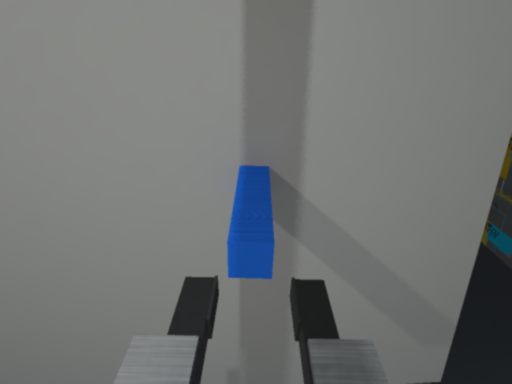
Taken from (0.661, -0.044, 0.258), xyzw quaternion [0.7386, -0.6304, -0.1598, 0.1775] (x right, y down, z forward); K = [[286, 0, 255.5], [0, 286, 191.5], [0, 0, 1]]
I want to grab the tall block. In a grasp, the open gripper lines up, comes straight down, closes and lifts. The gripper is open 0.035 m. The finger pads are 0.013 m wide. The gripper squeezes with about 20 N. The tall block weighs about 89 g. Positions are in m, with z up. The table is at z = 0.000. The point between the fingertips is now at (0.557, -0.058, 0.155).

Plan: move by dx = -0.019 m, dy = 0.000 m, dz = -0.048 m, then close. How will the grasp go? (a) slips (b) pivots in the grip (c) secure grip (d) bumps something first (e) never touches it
c

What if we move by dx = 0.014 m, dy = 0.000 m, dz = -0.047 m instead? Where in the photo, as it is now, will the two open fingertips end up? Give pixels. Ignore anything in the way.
(230, 209) and (288, 211)

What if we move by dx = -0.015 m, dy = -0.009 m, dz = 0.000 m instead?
(233, 307) and (301, 309)

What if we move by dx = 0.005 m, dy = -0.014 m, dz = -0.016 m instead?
(249, 258) and (315, 260)

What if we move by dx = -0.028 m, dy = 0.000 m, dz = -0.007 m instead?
(215, 311) and (278, 313)

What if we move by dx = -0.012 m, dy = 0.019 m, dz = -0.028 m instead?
(191, 260) and (250, 261)

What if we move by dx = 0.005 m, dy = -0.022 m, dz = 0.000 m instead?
(265, 282) and (337, 284)
